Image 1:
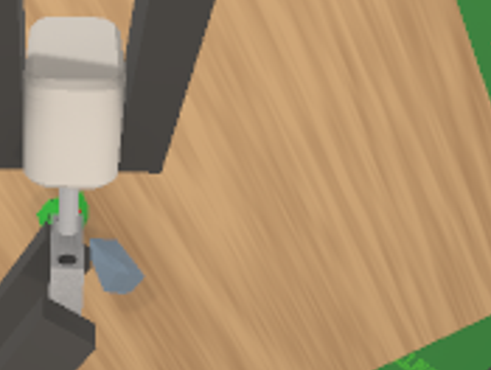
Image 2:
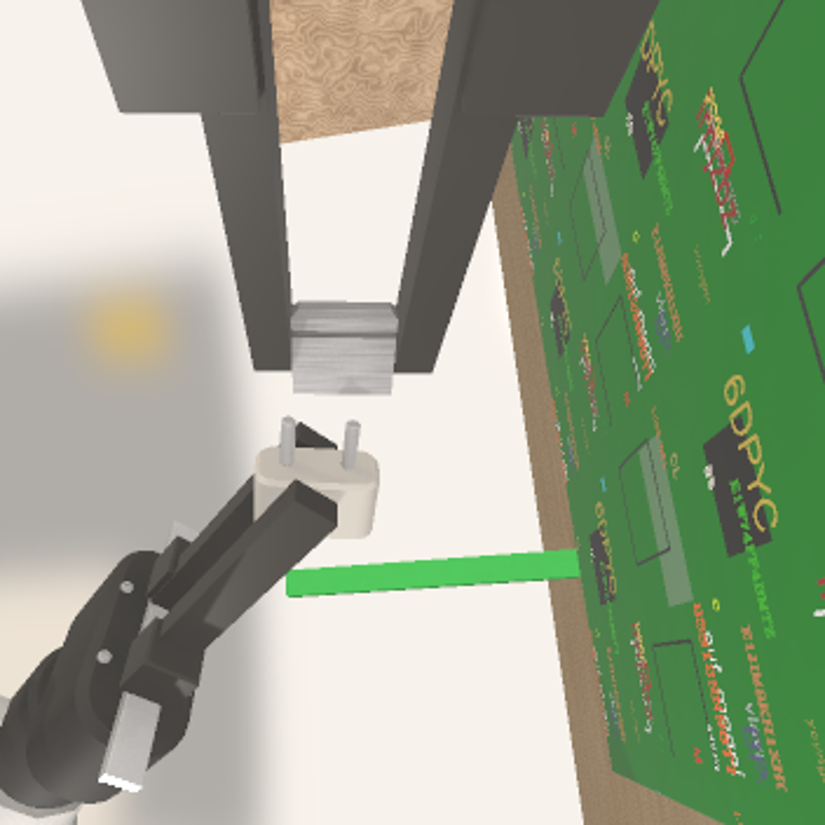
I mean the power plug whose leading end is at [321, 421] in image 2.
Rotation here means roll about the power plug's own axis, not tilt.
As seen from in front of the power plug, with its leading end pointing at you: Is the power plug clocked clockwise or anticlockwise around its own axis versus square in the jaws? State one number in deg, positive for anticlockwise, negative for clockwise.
1

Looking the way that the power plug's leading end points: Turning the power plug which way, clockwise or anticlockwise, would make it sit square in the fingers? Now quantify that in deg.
anticlockwise, 1°
